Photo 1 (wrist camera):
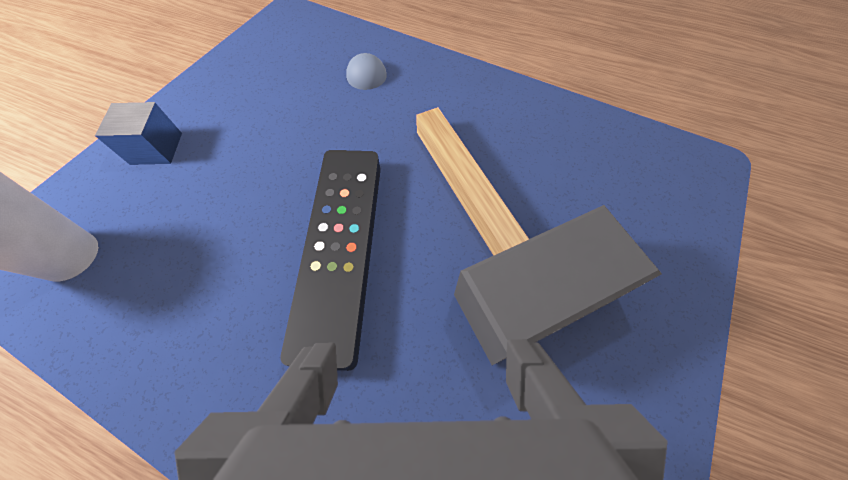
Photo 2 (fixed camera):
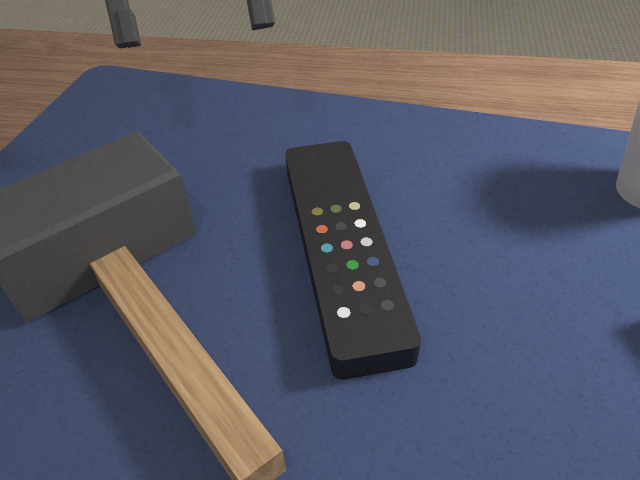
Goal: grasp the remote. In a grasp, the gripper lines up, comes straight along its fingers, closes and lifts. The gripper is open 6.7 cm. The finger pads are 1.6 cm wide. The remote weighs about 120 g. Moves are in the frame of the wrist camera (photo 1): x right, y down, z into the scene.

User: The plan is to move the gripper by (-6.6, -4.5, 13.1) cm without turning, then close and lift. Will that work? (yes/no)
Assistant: yes

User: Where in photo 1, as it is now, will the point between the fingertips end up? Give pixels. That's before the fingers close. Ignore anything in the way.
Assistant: (338, 245)

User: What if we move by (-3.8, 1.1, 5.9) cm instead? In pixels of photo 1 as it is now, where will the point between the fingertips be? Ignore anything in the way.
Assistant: (356, 345)

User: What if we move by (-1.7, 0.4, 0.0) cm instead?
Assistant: (378, 372)

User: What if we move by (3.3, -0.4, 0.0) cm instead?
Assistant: (504, 352)

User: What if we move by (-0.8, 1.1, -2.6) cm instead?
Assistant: (395, 426)

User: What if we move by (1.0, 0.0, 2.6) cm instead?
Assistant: (444, 343)

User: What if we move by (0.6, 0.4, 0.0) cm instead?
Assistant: (437, 373)

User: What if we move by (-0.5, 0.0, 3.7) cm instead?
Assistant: (412, 336)

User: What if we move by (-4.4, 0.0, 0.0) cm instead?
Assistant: (309, 363)
